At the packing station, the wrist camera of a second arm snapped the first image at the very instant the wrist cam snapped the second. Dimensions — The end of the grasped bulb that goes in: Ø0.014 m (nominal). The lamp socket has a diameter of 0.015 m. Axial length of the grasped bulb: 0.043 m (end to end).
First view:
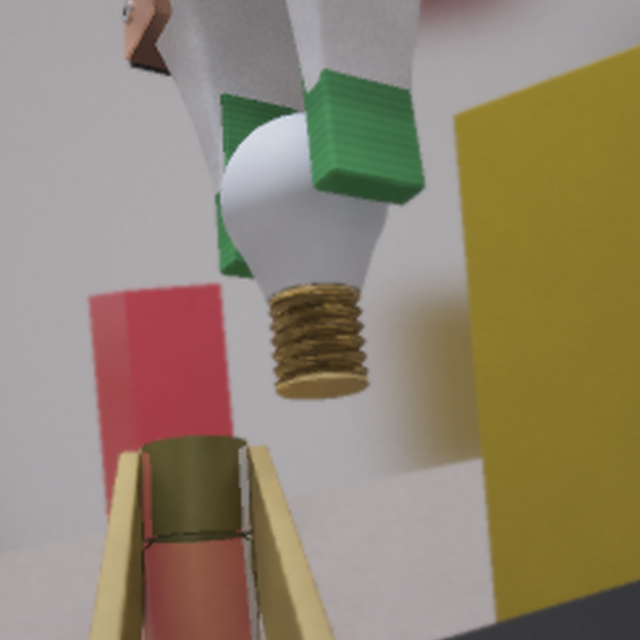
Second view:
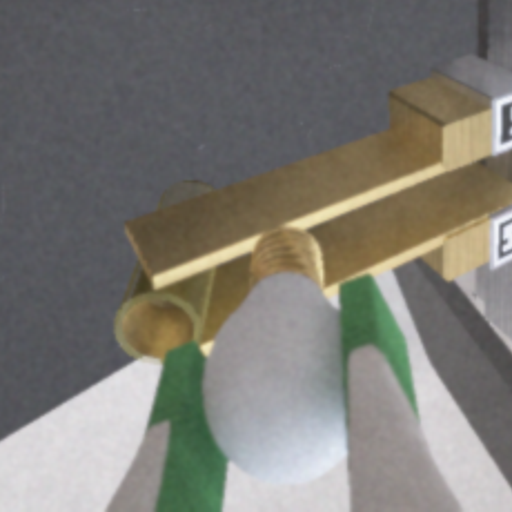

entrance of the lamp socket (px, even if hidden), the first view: [194, 446]
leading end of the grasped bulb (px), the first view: [322, 390]
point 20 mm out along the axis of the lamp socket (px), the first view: [189, 335]
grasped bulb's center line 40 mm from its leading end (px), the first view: [298, 141]
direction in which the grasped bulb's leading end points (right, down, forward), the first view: [0.07, 0.95, -0.32]
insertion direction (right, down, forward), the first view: [0.07, 0.93, -0.35]
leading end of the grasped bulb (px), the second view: [286, 253]
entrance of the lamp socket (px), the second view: [158, 329]
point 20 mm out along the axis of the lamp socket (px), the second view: [133, 414]
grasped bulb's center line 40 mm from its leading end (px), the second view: [286, 440]
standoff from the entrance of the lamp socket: 1.5 mm
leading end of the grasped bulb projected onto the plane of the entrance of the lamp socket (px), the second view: [286, 249]
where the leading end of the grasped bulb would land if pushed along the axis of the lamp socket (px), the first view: [323, 401]
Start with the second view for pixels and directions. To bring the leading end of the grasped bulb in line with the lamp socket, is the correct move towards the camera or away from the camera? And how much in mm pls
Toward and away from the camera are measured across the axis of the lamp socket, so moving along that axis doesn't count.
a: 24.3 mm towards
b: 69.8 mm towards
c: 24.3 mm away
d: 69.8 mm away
c
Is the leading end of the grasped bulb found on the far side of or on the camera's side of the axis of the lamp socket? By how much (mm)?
camera's side, 24.3 mm
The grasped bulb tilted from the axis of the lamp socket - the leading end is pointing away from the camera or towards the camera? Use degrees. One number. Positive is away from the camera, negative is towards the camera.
0.4
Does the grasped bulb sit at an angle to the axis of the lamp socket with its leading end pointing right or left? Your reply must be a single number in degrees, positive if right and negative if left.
-2.1
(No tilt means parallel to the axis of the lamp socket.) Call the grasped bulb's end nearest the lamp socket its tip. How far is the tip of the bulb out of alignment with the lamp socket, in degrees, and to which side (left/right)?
2.1 degrees, left
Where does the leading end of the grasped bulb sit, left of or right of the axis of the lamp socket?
right
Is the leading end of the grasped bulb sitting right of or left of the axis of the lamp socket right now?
right
